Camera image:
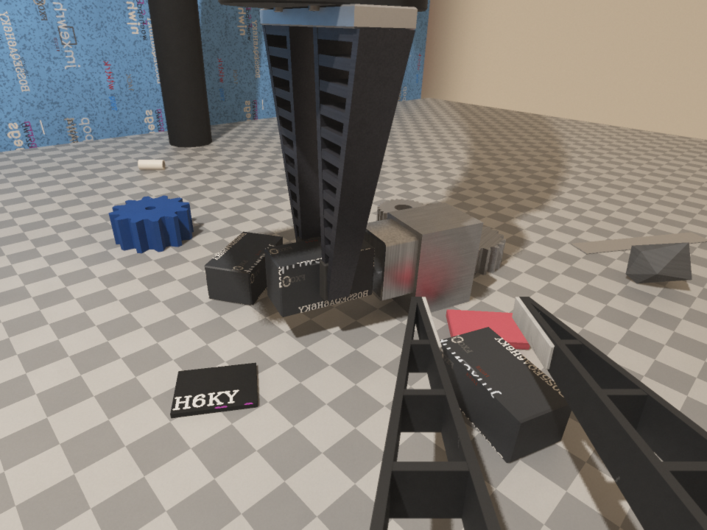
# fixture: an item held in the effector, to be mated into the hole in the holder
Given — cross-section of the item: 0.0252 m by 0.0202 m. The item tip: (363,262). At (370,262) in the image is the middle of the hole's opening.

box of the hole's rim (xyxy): [358, 227, 384, 297]
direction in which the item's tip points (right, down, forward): [0.89, -0.19, 0.42]

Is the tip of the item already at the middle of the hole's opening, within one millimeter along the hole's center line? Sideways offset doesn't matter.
no
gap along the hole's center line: 3.6 mm
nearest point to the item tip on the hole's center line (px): (363,263)
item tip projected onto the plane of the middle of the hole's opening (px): (370,261)
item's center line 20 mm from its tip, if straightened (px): (326,270)

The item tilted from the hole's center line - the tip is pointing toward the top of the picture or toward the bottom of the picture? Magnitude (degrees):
0°

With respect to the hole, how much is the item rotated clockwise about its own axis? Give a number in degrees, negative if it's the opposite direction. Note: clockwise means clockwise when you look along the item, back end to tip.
0
